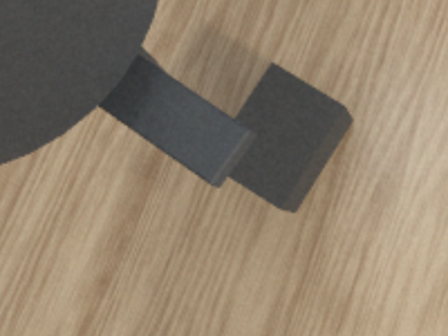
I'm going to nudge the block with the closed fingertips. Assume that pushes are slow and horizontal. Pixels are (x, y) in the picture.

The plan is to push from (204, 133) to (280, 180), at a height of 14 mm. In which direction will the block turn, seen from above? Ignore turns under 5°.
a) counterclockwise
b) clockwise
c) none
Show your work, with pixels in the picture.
In the picture, it goes mostly right.
The center of mass is at (284, 140).
The push's line passes below the center of mass.
Pushing right, below the center of mass, turns it counterclockwise.
Answer: a
